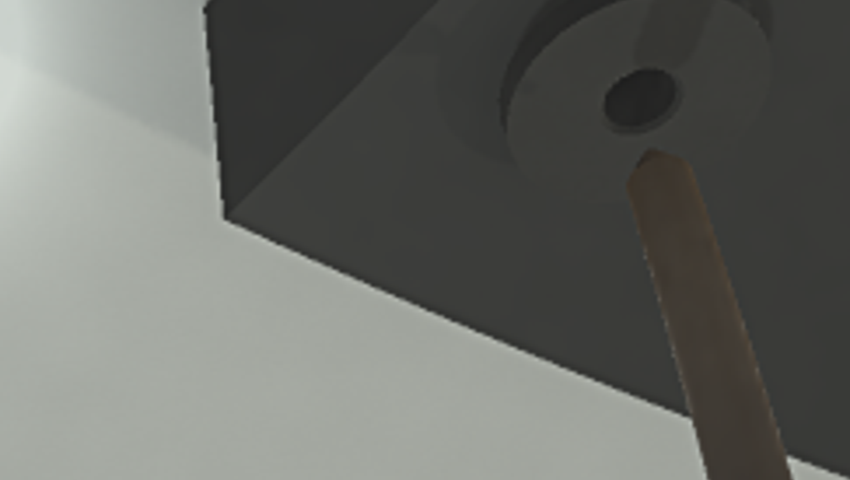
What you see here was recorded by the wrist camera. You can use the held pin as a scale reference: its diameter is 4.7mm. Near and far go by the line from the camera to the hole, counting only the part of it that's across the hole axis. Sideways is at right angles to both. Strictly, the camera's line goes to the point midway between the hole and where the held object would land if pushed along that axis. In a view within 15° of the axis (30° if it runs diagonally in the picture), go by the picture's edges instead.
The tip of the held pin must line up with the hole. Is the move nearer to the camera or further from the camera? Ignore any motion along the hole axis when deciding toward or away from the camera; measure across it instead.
nearer
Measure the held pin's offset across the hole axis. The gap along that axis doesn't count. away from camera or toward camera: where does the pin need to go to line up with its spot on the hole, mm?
toward camera, 0.9 mm
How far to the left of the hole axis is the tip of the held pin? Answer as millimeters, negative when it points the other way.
0.7
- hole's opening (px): (641, 102)
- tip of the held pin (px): (650, 153)
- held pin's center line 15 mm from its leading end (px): (700, 311)
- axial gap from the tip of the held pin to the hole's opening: 4.2 mm
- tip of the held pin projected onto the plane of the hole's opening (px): (635, 114)
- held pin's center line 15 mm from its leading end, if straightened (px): (709, 310)
